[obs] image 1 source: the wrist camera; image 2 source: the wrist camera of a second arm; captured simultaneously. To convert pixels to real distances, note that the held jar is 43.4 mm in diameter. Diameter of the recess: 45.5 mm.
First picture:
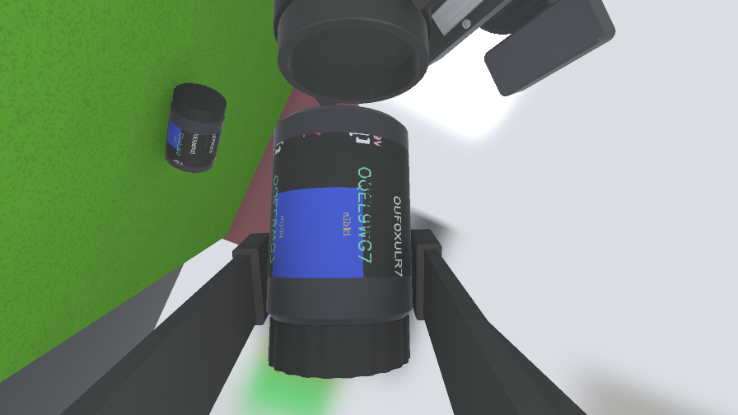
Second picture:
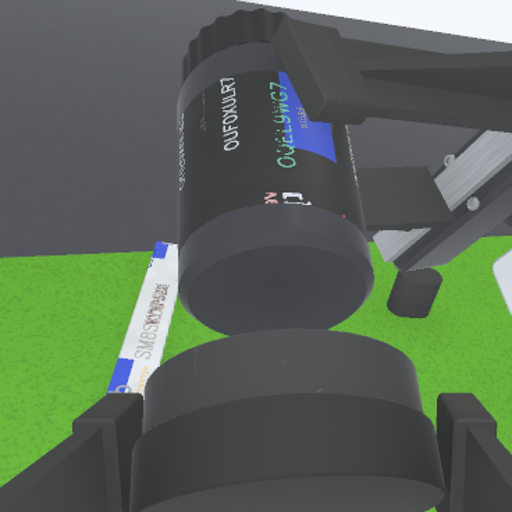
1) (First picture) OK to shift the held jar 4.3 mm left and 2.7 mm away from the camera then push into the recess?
No. That move goes the wrong way. Move the held jar 4.3 mm right and 2.7 mm away from the camera. Then push it straight in.
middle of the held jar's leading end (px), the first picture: (342, 131)
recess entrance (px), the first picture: (354, 70)
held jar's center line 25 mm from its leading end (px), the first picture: (341, 205)
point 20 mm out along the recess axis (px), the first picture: (355, 123)
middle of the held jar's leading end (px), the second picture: (278, 299)
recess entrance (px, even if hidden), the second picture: (283, 390)
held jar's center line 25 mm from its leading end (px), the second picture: (270, 210)
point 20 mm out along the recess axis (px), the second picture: (277, 302)
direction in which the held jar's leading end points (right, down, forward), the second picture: [0.12, 0.89, -0.45]
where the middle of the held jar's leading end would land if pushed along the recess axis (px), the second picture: (285, 399)
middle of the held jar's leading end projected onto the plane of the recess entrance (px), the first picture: (341, 65)
